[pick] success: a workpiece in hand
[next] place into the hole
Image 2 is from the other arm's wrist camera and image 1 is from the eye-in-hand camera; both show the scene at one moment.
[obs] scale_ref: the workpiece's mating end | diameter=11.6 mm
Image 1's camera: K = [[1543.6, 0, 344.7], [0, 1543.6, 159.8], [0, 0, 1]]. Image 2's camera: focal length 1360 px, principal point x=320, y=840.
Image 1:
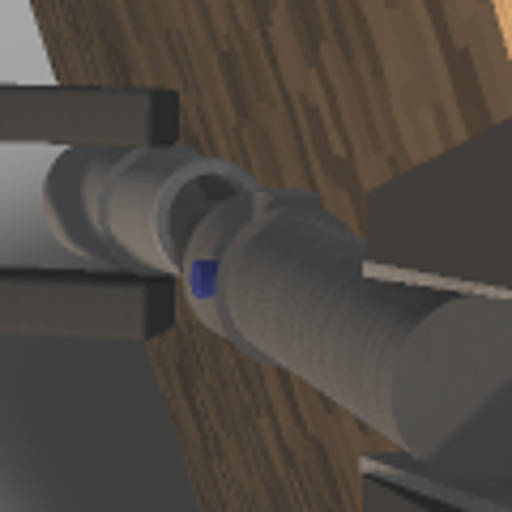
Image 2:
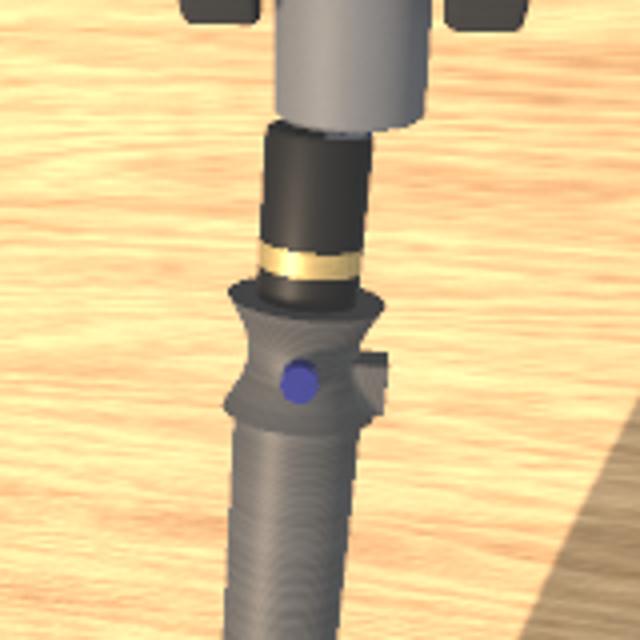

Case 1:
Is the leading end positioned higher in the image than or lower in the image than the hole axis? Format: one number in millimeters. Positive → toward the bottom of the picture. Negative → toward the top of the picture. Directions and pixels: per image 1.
3.0

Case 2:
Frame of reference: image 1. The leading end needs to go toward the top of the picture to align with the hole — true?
Yes

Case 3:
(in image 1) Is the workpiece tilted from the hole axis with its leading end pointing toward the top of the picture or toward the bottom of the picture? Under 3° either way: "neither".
Up

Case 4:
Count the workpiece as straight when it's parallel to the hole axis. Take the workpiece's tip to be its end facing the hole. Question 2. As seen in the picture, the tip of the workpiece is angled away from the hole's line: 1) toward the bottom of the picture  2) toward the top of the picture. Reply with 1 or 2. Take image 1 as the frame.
2

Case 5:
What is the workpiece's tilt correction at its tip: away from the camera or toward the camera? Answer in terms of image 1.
The tip needs 4.0° toward the camera.

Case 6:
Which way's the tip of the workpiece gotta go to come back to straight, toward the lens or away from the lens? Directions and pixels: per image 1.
Toward
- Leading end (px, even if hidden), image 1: x=215, y=244
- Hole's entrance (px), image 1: x=212, y=220
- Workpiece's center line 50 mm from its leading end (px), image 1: x=363, y=324
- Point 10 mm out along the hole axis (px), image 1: x=242, y=226
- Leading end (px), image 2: x=320, y=129
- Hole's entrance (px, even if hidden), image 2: x=349, y=113
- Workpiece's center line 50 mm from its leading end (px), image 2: x=285, y=565
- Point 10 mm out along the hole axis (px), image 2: x=346, y=214
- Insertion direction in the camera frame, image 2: [0.02, -0.75, -0.66]
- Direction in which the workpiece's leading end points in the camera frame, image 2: [0.09, -0.80, -0.59]
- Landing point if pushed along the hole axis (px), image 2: x=320, y=112
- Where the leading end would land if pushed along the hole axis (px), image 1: x=210, y=243

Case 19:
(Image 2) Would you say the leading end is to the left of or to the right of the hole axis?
Left
